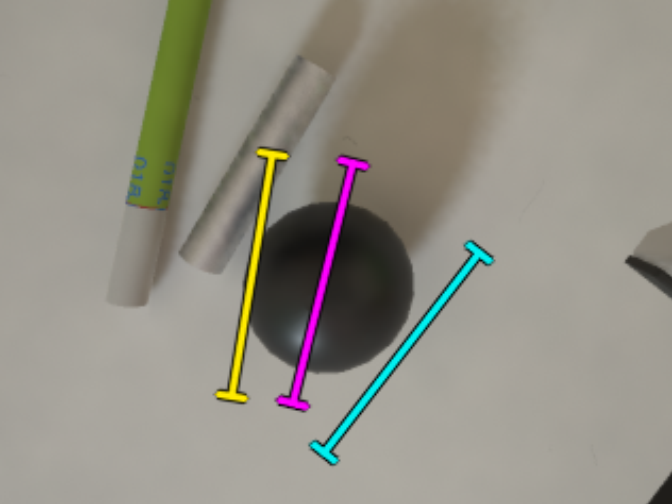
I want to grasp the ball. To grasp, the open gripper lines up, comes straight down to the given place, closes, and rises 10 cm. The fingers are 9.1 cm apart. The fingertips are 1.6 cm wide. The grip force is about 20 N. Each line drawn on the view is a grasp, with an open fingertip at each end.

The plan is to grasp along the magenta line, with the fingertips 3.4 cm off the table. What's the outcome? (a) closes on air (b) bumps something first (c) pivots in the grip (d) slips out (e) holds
e
